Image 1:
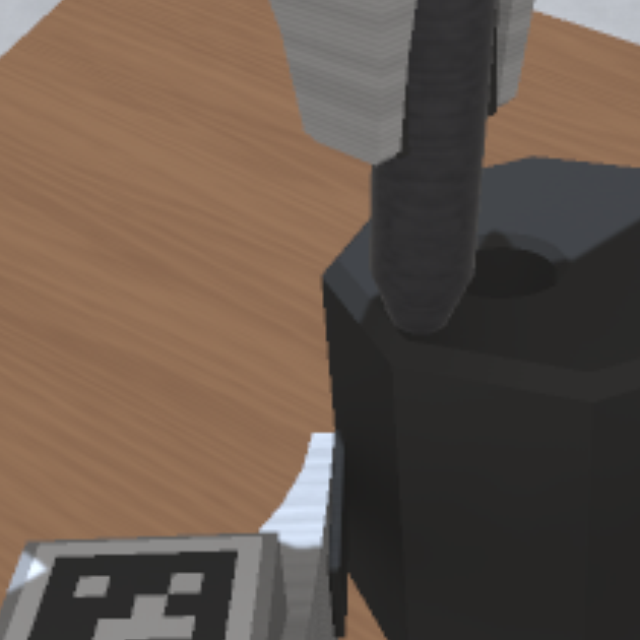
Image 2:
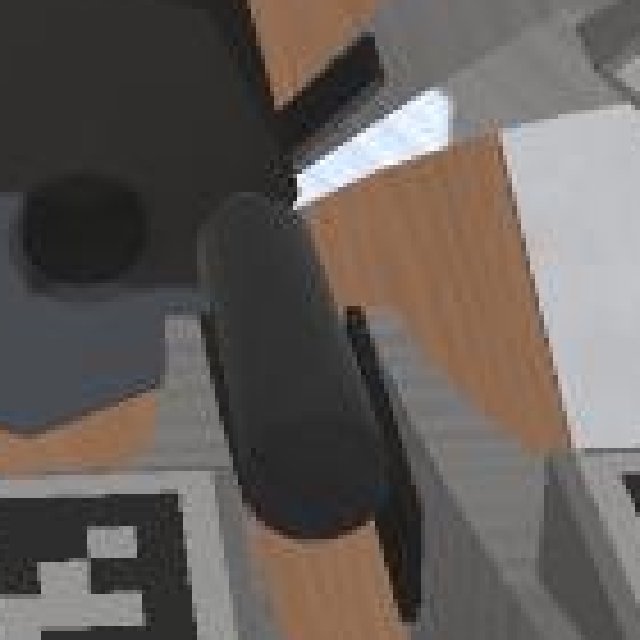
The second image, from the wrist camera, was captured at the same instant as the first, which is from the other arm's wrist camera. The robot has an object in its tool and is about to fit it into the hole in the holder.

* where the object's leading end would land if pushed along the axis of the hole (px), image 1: [419, 324]
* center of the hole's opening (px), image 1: [501, 264]
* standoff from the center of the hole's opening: 0.7 mm
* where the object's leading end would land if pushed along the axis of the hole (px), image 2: [245, 216]
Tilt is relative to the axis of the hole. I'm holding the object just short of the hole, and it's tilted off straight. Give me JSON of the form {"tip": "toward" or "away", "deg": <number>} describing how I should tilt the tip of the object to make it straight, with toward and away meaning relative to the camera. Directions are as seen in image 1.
{"tip": "toward", "deg": 5}
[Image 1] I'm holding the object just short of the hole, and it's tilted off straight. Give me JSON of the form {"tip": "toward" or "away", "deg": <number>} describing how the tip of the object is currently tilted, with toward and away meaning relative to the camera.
{"tip": "away", "deg": 5}
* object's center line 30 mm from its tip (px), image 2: [306, 438]
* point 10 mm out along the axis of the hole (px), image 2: [90, 316]
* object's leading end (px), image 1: [418, 316]
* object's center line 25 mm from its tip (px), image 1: [433, 34]
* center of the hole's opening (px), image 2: [85, 239]
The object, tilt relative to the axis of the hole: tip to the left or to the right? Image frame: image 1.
left
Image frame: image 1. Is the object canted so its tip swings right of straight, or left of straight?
Left
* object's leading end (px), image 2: [246, 221]
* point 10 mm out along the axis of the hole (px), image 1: [500, 161]
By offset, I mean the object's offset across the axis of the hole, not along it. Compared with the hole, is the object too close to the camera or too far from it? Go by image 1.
Too close
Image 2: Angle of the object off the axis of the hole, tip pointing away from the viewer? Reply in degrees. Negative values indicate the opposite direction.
7
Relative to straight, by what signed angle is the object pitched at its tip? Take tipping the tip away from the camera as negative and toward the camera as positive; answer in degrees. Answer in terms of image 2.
-7°
